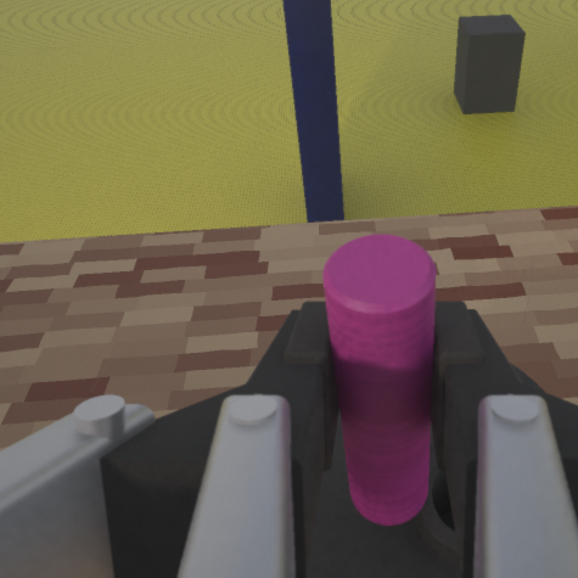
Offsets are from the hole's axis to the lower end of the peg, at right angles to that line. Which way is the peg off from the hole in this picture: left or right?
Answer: left
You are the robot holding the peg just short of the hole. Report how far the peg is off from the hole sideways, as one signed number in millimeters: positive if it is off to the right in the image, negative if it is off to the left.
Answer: -15 mm
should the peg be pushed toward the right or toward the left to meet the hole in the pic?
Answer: toward the right
